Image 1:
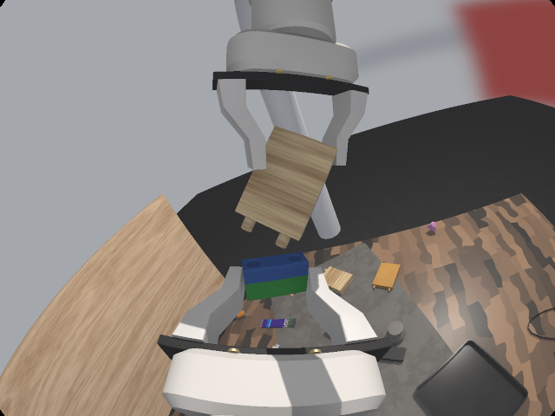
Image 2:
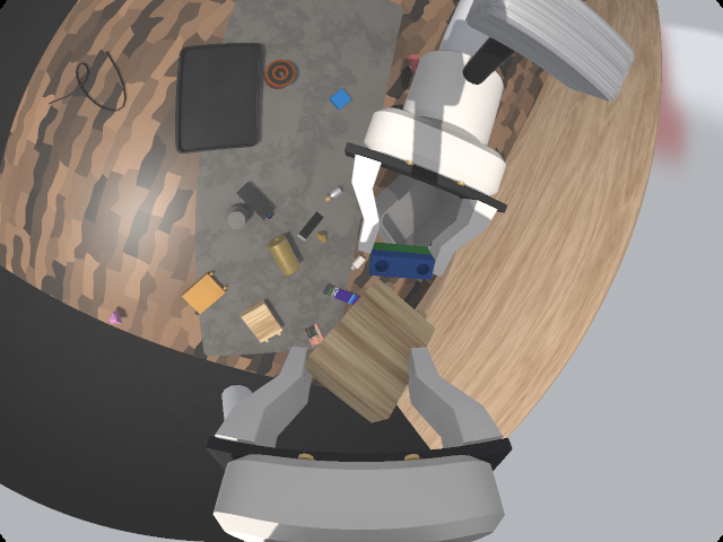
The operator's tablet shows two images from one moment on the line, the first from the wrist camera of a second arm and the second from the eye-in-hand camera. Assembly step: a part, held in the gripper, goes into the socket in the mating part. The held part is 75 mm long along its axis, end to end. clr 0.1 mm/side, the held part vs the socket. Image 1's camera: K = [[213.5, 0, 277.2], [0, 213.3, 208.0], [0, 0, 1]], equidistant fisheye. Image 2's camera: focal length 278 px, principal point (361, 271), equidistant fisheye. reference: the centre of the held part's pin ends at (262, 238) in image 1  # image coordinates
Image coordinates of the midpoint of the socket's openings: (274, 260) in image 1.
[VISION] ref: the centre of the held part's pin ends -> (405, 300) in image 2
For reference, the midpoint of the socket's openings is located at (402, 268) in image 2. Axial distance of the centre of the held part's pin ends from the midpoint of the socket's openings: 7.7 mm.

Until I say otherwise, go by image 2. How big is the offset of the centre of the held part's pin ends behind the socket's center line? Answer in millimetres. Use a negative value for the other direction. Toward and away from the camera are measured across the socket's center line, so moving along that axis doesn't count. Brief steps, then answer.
Image 2: leading end at (405, 300), socket at (402, 268)
Image 1: leading end at (262, 238), socket at (274, 260)
Let g be the gap along the axis, d the offset away from image 2's camera, and s the offset to the right in image 2
s ≈ -3.5 mm
In image 2 it looks 20.1 mm out along the axis: 0.47 g + 0.88 d + 0.02 s = 20.1
In image 1 it looks 15.6 mm out along the axis: 0.86 g + 0.43 d - 0.29 s = 15.6
Solving: g = 7.5 mm, d = 18.9 mm
Final answer: 18.9

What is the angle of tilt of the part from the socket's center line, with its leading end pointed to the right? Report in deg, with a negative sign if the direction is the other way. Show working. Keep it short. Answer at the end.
Leading end at (405, 300)
50 mm back along its center line: (368, 356)
If it were straight, that would be at (419, 356)
The difference has a component of 51.1 px to the left
At about 1.99 px/mm, that's 51.1 / 1.99 = 25.7 mm
Its back end leans asin(25.7 / 50) = 31° that way, so its leading end points to the right
Final answer: 31

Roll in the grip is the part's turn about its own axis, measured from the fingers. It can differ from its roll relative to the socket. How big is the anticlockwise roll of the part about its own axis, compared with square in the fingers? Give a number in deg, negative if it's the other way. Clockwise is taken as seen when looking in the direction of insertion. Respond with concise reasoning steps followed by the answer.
Across its leading end, its midline runs from (385, 282) to (425, 317)
Square in the fingers, that would run from (381, 292) to (431, 309)
So it's rolled about 29° clockwise
Final answer: -29

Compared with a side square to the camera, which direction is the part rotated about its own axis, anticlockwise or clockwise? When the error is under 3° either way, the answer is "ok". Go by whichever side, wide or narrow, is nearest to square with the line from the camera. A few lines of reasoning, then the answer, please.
Across its leading end, its midline runs from (385, 282) to (425, 317)
Square to the camera, that would run from (383, 286) to (428, 315)
So it's rolled about 11° clockwise
Final answer: clockwise

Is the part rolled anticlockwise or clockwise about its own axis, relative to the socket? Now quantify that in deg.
27° clockwise

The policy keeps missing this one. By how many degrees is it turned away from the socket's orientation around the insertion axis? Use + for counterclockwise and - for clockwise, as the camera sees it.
-27°
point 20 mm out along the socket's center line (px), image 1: (273, 231)
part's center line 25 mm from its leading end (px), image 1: (277, 204)
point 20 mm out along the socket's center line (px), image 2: (407, 284)
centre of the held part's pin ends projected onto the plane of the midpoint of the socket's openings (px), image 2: (404, 294)
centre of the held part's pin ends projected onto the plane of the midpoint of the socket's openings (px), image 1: (263, 248)

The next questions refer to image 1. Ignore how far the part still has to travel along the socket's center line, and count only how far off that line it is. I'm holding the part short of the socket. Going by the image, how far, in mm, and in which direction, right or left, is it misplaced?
7.0 mm, left

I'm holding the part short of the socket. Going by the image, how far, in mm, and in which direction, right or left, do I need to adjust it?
7.0 mm, right

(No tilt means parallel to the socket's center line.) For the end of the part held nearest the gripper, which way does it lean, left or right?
right
